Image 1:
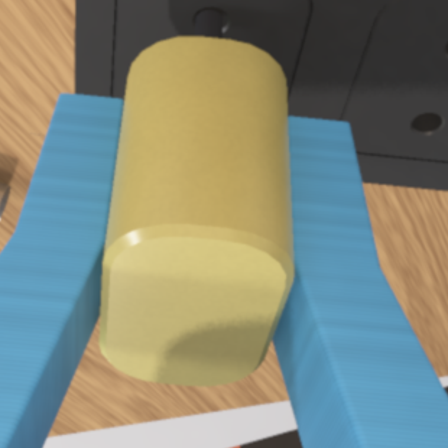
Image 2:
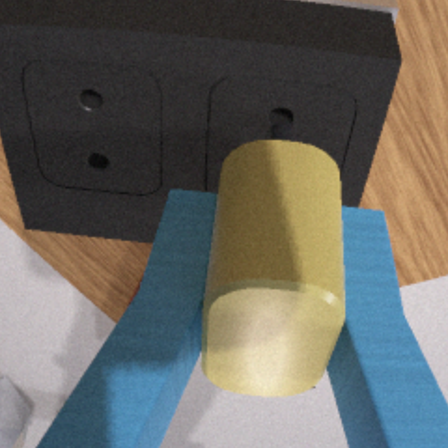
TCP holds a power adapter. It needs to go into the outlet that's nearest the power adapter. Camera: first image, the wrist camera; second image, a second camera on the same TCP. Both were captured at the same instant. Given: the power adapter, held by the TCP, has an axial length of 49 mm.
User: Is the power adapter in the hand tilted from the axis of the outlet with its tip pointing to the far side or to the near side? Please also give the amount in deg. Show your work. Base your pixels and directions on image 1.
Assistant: Tip at (202, 60)
30 mm back along its center line: (195, 203)
If it were straight, that would be at (195, 203)
The difference has a component of 0.0 px to the near side
At about 4.11 px/mm, that's 0.0 / 4.11 = 0.0 mm
Its tail end leans asin(0.0 / 30) = 0° that way
So: 0°
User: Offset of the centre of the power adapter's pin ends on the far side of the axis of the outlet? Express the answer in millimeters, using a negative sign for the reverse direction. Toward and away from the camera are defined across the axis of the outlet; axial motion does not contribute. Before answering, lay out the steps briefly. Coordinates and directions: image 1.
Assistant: Image 1: tip at (202, 60), outlet at (204, 62)
Image 2: tip at (277, 158), outlet at (276, 150)
Let g be the gap along the axis, d the offset away from image 1's camera, and s the offset to the right in image 1
s ≈ -0.3 mm
In image 1 it looks -0.4 mm out along the axis: 0.69 g + 0.72 d = -0.4
In image 2 it looks 1.9 mm out along the axis: 0.68 g - 0.74 d = 1.9
Solving: g = 1.1 mm, d = -1.6 mm
So: -1.6
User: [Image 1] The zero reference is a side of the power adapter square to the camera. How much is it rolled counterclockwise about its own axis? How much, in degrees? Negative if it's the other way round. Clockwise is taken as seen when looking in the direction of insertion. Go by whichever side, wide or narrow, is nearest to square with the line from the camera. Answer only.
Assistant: -4
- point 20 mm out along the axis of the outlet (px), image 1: (200, 151)
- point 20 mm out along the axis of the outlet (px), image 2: (272, 216)
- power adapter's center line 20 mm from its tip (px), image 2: (273, 225)
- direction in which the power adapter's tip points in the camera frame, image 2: [0.05, -0.74, 0.67]
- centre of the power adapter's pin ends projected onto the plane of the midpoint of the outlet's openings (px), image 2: (277, 155)
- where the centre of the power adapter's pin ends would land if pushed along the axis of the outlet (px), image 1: (202, 56)
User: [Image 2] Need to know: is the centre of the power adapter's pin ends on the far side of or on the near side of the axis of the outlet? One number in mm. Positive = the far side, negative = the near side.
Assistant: 1.5
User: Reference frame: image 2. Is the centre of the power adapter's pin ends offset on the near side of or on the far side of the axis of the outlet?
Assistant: far side
